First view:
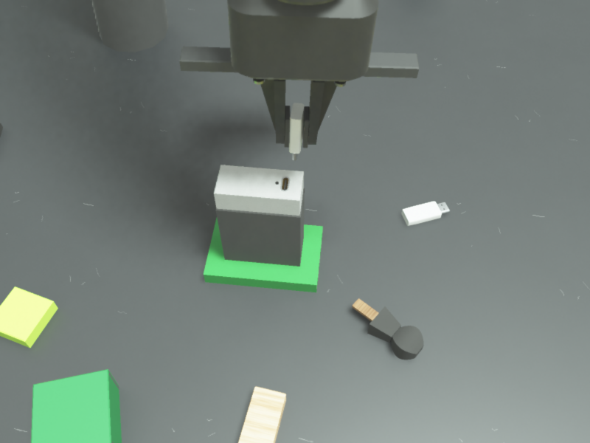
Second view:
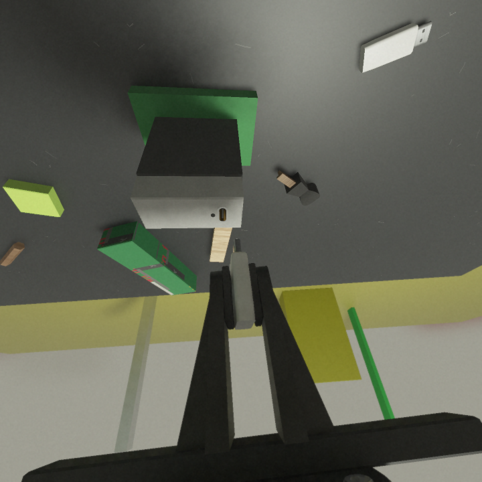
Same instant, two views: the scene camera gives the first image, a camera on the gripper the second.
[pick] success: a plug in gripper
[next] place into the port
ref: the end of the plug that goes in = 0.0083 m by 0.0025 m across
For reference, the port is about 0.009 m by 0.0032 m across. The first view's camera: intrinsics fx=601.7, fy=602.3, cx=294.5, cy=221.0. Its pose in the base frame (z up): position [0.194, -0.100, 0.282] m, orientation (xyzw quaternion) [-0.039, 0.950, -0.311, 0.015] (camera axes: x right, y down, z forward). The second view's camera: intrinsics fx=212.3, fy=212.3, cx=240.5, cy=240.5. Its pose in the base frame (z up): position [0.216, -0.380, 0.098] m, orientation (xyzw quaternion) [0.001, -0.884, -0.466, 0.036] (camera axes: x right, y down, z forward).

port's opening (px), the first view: [285, 183]
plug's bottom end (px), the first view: [295, 155]
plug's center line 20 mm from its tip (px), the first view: [296, 127]
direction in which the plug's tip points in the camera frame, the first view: [-0.03, 0.59, 0.81]
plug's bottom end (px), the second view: [236, 244]
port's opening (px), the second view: [222, 214]
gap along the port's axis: 18.9 mm
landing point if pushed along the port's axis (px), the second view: [234, 208]
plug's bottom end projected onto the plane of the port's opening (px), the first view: [295, 178]
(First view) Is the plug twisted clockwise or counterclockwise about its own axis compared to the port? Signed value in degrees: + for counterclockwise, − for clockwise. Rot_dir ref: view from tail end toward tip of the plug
-2
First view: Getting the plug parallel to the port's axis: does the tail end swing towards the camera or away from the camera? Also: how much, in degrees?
0°
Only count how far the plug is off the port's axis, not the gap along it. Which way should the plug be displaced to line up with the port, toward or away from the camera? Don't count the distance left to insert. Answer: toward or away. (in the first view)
toward
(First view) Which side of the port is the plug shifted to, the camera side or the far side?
The far side, 3.5 mm.
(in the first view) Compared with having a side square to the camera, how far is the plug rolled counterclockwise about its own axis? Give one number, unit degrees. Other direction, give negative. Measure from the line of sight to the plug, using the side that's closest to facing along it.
-6
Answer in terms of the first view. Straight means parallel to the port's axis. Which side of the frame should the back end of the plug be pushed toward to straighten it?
Left
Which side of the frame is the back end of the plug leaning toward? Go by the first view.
Right
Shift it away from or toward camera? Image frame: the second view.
Away
